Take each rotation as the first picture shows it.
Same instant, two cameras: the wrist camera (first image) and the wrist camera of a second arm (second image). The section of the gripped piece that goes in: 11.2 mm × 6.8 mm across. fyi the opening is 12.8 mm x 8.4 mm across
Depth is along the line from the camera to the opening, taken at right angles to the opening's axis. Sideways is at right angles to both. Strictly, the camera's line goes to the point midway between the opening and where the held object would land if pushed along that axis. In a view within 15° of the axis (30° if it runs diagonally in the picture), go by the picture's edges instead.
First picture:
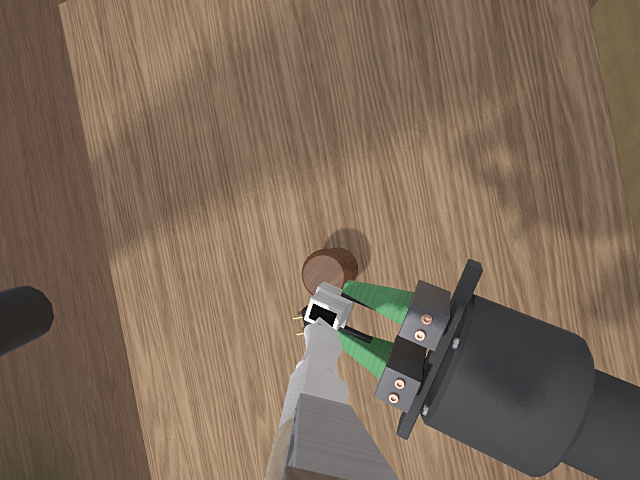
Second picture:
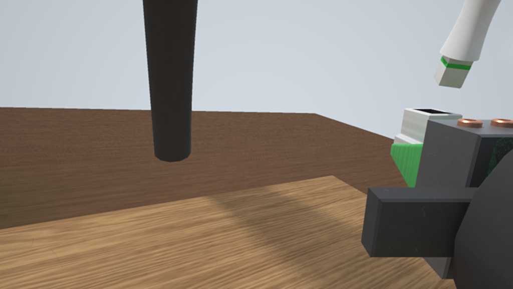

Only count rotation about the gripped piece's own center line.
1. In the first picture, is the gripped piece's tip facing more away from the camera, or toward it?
away
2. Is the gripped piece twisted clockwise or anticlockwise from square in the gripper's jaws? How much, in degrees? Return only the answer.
22.8° clockwise
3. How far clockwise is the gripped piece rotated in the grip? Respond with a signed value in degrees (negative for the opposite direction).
22.8
